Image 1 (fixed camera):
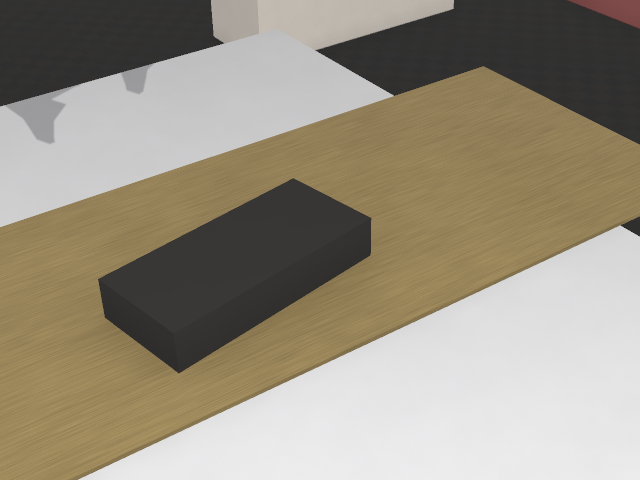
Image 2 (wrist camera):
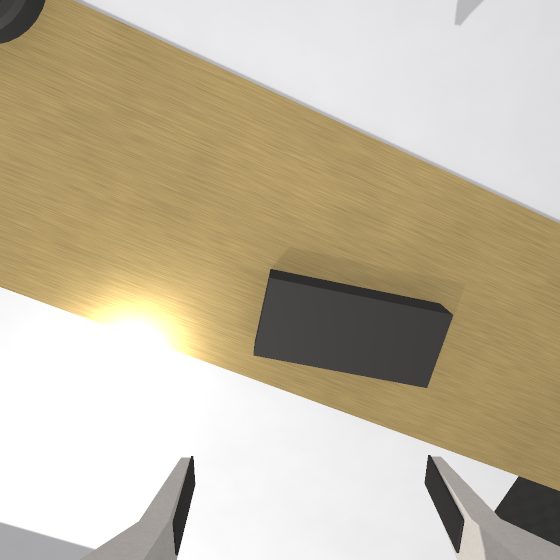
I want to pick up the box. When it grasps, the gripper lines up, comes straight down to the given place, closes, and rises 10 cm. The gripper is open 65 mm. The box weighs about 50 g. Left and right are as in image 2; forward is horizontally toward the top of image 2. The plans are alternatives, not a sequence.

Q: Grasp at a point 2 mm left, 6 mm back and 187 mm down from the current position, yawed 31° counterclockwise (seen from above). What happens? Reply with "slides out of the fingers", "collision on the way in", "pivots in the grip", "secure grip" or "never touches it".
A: slides out of the fingers

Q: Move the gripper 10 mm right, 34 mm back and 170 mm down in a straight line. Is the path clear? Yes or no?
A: Yes
